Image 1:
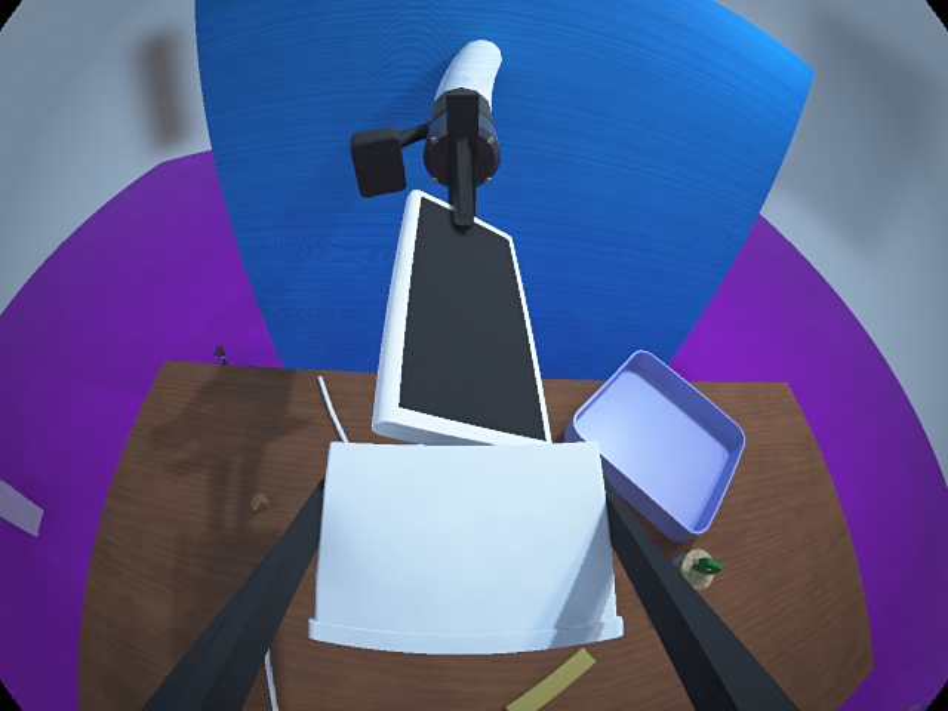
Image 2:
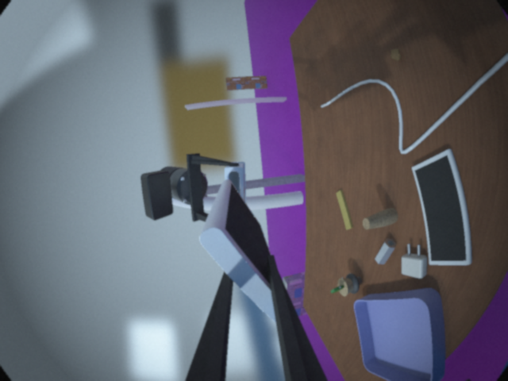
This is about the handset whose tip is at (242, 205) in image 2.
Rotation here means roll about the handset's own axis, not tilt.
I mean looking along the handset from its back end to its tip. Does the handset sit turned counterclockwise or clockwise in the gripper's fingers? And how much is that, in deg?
Counterclockwise, 32°
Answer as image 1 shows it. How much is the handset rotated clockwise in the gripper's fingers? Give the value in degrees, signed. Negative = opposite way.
+32
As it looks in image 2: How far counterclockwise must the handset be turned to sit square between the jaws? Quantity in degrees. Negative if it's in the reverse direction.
-32
